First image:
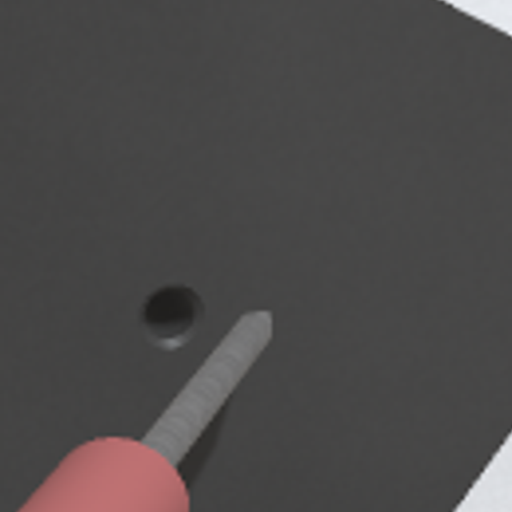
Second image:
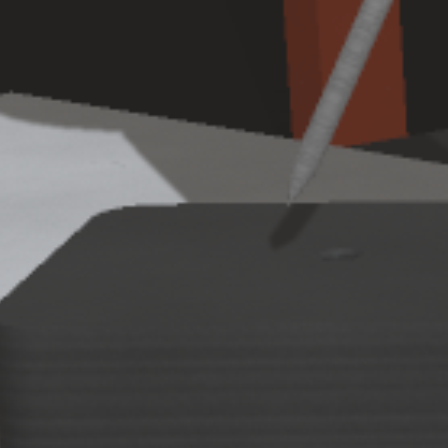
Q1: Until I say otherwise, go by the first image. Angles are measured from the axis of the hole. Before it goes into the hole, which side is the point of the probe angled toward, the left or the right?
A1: It's angled toward the right.
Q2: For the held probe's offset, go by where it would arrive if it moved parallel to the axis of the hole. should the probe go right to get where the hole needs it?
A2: no
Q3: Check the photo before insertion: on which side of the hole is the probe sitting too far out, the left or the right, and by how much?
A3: The right, 6.2 mm
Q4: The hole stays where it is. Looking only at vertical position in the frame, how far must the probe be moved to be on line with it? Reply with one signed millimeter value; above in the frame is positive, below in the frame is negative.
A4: -3.0 mm
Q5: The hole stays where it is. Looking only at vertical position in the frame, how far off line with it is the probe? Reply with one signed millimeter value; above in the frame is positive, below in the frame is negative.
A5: +3.0 mm
